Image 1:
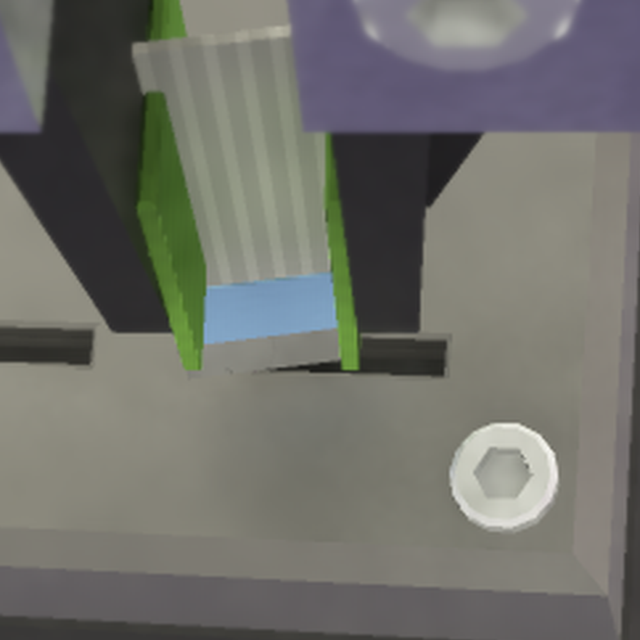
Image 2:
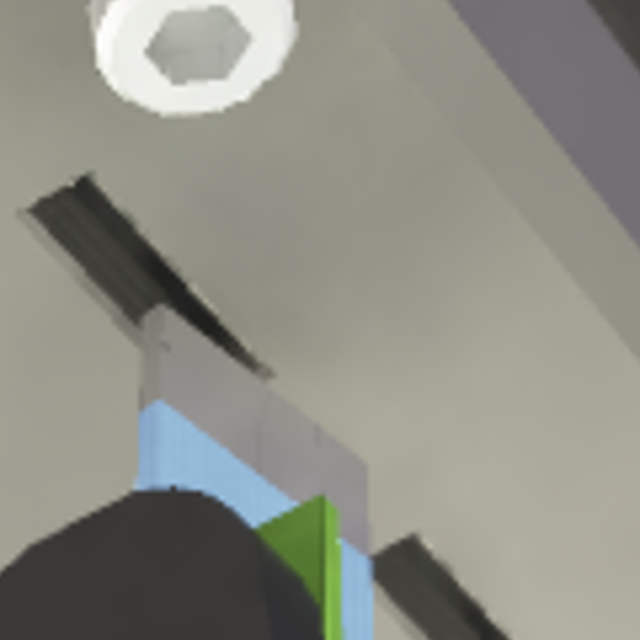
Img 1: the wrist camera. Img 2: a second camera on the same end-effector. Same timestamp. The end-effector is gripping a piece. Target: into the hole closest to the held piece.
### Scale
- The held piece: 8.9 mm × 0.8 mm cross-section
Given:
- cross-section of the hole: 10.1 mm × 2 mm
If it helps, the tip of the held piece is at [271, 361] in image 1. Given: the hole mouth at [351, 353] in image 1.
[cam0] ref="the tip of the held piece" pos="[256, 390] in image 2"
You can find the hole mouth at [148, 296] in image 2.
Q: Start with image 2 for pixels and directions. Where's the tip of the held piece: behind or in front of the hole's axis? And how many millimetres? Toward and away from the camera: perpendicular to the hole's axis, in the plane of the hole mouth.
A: behind, 3.4 mm

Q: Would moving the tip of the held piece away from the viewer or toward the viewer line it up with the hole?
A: toward

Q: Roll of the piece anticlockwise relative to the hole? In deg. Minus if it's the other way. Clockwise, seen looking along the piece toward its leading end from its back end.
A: 12.4

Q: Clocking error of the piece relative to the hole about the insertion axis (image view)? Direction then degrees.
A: CCW 12.4 deg

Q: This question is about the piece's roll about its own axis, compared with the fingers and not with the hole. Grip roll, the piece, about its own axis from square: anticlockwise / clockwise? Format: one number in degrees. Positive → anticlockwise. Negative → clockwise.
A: 7.7

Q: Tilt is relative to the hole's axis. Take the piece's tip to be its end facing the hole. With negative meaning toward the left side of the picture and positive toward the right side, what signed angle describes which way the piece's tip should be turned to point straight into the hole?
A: -9.7°

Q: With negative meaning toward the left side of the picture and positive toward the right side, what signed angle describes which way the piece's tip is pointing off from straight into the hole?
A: +9.7°

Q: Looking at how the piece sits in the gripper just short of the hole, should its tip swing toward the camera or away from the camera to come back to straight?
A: Its tip should swing 3.8° toward the camera.

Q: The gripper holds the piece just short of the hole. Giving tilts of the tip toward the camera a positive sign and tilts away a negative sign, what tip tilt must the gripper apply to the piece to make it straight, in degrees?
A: +3.8°
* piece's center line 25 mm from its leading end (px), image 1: [222, 108]
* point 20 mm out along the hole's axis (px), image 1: [272, 216]
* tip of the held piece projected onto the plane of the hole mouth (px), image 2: [247, 355]
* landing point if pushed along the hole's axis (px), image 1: [276, 370]
